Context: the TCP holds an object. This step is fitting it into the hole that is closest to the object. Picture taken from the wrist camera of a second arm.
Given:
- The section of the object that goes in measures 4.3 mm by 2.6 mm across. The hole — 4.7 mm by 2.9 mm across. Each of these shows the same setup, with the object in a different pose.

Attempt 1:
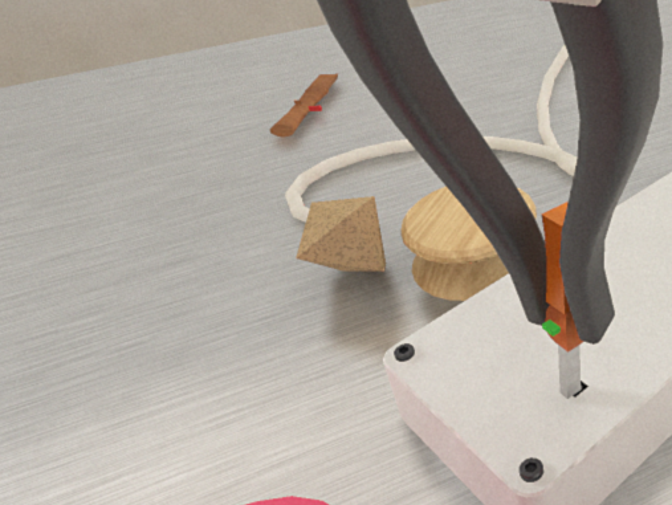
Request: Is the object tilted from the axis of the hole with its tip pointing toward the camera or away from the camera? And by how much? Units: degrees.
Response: Toward, 3°
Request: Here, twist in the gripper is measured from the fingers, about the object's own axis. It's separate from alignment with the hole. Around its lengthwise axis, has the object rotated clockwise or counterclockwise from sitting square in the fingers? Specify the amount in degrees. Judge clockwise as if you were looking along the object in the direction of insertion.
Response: Clockwise, 18°
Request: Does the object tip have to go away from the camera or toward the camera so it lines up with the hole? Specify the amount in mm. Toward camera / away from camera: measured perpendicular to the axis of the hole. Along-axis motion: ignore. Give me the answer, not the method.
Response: Away, 1 mm
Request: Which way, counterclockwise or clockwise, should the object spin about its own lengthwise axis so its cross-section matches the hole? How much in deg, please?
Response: Counterclockwise, 1°
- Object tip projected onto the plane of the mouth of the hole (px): (570, 393)

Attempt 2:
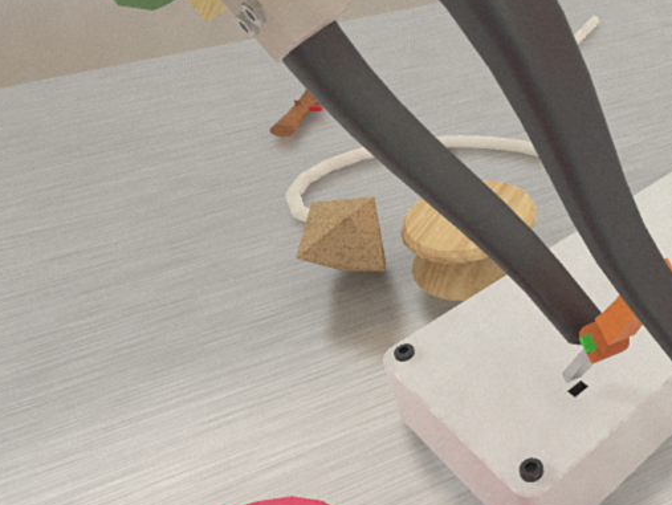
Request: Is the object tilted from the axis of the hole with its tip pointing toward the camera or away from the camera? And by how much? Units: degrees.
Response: Away, 23°
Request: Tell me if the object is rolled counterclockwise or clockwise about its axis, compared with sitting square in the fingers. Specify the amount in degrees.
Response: Clockwise, 3°
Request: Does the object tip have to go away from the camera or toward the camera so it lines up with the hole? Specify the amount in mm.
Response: Toward, 1 mm
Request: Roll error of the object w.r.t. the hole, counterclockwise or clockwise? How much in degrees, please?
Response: Clockwise, 13°
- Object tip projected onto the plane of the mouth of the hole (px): (572, 385)

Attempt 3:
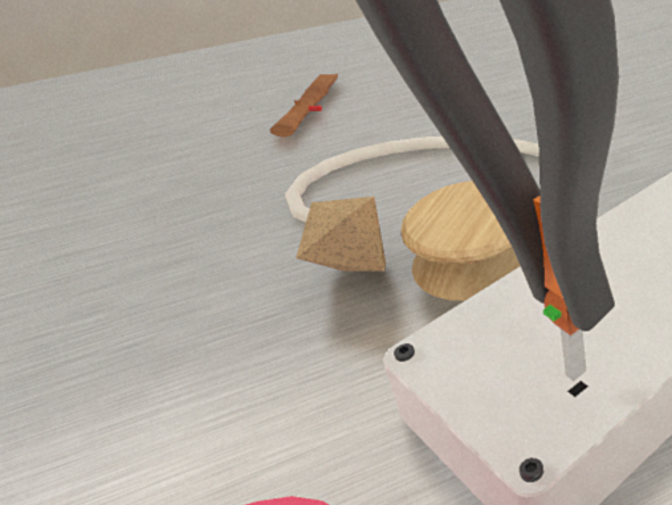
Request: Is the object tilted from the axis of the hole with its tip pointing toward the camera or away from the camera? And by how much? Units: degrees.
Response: 0°
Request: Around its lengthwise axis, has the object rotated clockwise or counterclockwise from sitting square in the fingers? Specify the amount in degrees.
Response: 0°
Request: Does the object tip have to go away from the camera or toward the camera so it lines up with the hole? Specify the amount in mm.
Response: 0 mm
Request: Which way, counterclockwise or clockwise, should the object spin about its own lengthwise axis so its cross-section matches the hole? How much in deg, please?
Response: 0°
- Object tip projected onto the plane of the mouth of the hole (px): (577, 388)

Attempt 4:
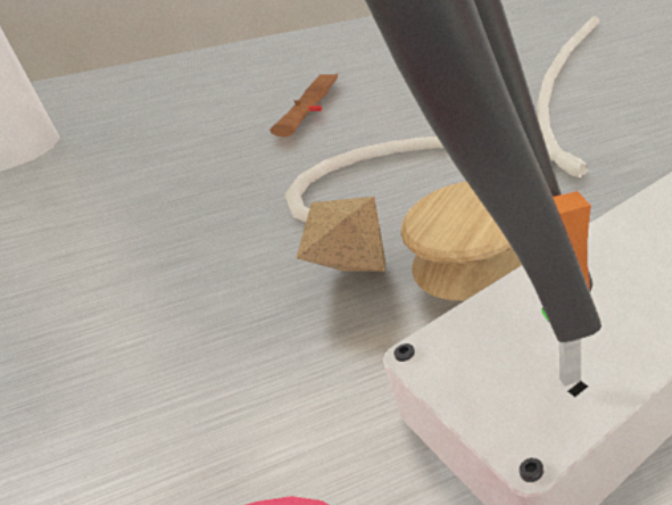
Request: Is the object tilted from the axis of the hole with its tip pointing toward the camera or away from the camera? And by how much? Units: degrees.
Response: Toward, 1°
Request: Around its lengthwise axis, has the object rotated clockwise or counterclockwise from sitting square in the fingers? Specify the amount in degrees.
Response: Counterclockwise, 20°
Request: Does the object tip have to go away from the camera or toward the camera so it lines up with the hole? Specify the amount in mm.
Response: 0 mm
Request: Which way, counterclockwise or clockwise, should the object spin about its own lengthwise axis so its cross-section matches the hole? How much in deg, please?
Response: Counterclockwise, 17°
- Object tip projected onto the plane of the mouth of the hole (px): (571, 390)

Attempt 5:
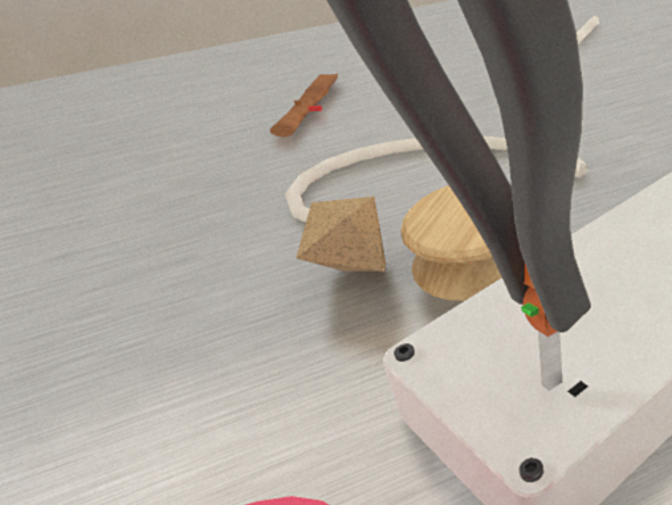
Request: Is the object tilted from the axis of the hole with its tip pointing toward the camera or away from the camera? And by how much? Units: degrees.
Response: Toward, 11°
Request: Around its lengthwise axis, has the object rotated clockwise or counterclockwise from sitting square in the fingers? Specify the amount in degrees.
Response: 0°
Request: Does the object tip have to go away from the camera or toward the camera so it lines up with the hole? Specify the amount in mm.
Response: 0 mm
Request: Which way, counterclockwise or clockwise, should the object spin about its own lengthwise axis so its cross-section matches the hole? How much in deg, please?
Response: 0°
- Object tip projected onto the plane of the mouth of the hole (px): (553, 393)

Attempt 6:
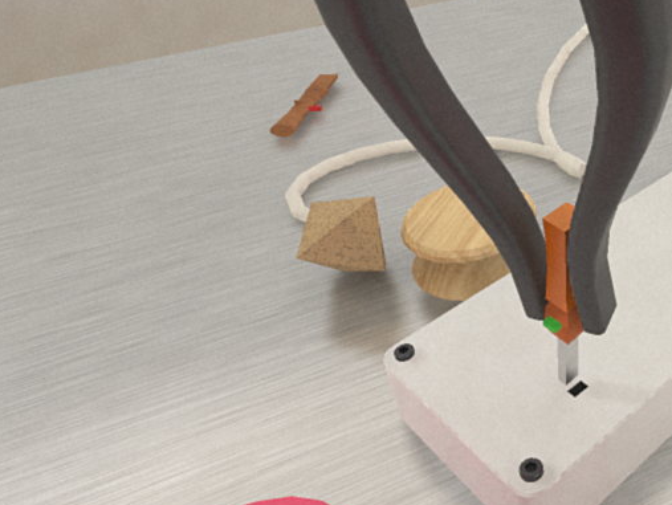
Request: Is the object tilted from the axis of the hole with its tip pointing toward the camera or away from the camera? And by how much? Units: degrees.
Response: Away, 5°
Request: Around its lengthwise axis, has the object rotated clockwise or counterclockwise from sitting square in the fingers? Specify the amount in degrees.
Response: Clockwise, 19°
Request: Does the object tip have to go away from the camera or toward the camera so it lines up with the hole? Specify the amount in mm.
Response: Toward, 2 mm
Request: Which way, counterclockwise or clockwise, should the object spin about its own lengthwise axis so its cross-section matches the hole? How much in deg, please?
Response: Clockwise, 4°
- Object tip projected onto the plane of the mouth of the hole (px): (569, 384)
